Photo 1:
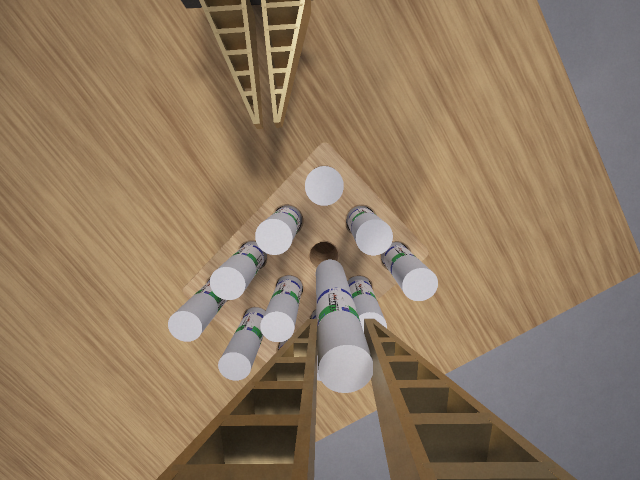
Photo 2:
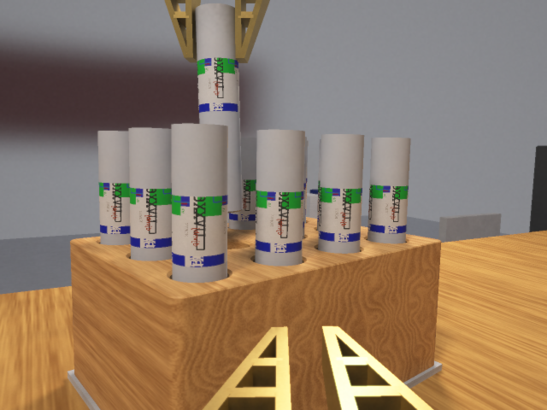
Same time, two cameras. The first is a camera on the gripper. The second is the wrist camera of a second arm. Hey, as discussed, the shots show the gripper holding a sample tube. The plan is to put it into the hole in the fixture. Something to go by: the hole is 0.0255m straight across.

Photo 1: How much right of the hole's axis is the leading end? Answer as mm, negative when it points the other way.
4.6

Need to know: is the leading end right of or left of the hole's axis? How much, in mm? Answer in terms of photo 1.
4.6 mm right

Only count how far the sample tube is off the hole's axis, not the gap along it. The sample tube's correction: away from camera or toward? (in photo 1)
Toward the camera.

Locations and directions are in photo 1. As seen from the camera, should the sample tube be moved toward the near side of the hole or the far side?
near

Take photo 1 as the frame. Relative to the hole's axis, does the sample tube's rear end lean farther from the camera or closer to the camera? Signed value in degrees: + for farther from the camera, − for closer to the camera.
0.1

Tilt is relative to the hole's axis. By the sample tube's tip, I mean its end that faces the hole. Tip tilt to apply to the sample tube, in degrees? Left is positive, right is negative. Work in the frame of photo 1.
-2.3°

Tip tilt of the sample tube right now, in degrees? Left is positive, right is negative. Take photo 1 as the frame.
+2.3°

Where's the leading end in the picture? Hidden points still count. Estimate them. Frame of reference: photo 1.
(329, 272)

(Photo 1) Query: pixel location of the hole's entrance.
(323, 256)

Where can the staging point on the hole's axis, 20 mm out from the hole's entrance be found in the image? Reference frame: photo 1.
(323, 263)

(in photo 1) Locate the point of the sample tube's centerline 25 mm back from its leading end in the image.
(331, 284)

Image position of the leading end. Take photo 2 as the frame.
(223, 211)

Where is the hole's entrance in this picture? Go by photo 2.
(228, 244)

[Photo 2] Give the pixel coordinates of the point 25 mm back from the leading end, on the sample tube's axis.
(221, 168)

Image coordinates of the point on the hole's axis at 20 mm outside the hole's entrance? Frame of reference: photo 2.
(228, 209)

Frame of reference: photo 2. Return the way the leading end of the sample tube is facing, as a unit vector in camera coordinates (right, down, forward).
[0.02, 0.99, 0.10]

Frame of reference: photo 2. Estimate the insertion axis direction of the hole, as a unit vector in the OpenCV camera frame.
[-0.02, 0.99, 0.10]

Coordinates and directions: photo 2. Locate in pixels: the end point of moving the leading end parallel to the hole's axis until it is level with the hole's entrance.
(222, 240)

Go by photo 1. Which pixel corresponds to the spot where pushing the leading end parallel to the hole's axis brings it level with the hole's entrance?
(329, 265)

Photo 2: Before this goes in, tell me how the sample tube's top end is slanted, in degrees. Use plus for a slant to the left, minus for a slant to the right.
+2.3°

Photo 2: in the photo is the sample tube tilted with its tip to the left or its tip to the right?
right
